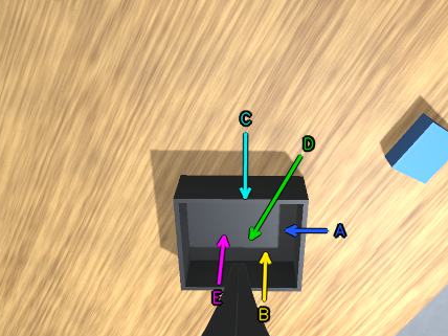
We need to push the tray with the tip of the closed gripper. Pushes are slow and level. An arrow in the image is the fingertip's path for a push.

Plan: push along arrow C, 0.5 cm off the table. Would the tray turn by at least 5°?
No

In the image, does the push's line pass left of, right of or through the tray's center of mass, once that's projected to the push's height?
Through it

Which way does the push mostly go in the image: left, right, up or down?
down

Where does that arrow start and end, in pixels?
From (245, 133) to (245, 197)
